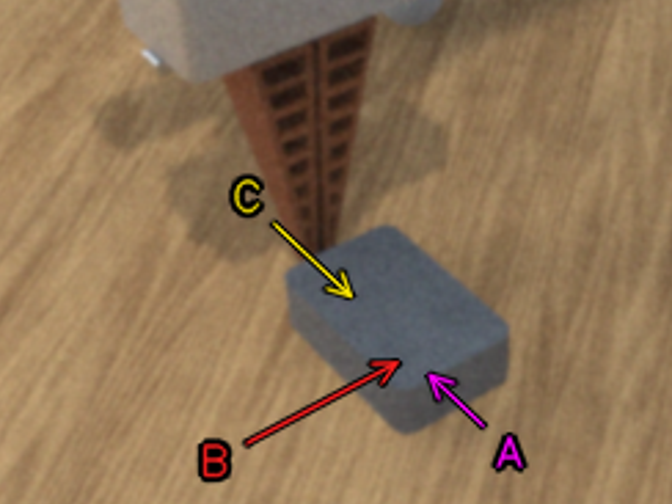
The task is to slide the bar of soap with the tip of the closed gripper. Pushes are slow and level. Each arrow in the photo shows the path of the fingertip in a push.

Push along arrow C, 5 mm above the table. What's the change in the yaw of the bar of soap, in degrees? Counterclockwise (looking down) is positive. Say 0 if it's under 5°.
0
